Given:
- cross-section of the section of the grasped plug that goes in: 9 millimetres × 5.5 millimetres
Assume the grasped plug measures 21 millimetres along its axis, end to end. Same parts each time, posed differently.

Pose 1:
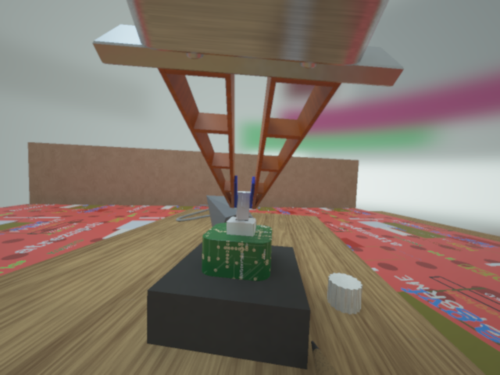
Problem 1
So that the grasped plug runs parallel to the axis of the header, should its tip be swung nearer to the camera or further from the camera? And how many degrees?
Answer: 0.8° nearer
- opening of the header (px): [242, 219]

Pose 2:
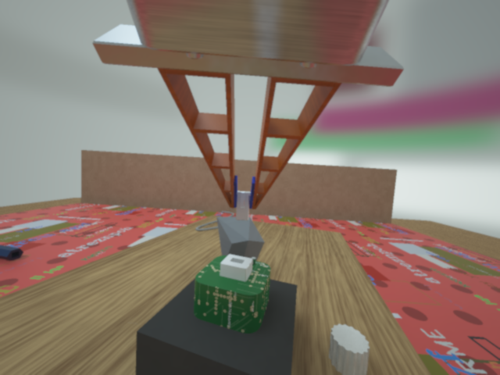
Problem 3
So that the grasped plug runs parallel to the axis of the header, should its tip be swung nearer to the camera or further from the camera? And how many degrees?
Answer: 0.0°
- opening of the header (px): [237, 260]

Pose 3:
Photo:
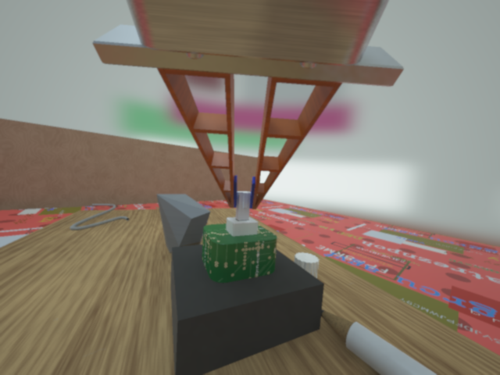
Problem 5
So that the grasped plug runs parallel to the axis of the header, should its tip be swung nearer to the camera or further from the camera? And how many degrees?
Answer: 0.4° nearer
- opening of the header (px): [242, 219]

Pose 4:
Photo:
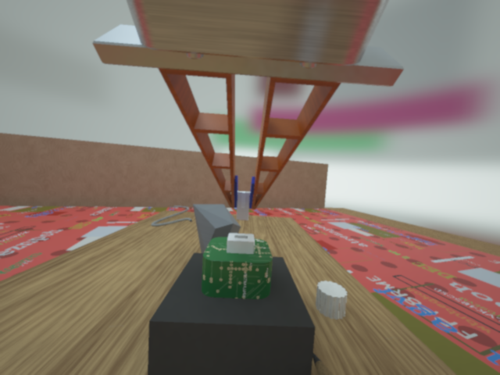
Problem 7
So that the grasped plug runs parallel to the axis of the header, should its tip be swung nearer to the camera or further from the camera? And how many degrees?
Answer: 0.0°
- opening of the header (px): [241, 236]
